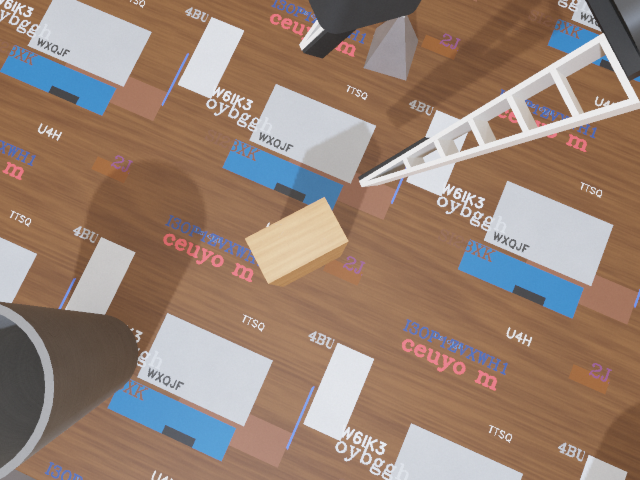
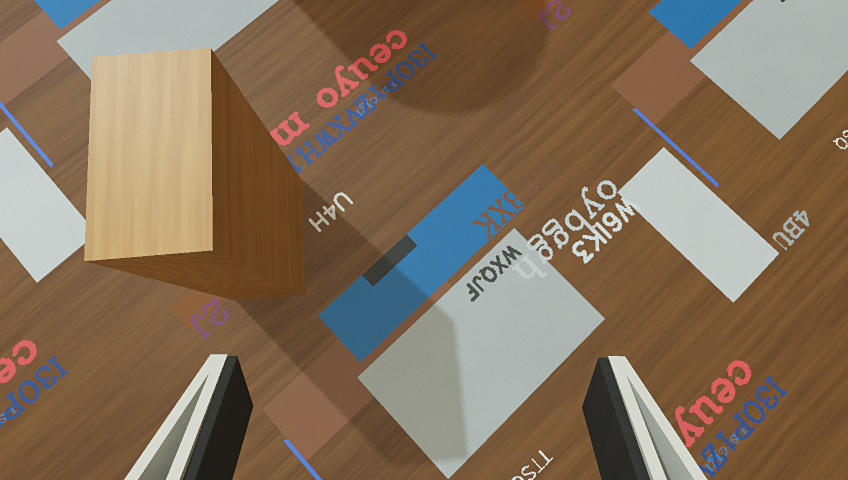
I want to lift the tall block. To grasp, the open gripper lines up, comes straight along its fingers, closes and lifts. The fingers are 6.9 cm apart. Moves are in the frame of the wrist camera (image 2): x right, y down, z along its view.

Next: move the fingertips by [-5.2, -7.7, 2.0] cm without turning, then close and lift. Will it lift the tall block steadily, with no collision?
Yes.

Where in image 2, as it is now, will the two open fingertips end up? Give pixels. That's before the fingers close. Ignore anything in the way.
[58, 35] and [348, 37]

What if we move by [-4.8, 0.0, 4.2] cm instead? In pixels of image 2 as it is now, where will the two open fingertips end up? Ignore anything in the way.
[123, 341] and [370, 342]
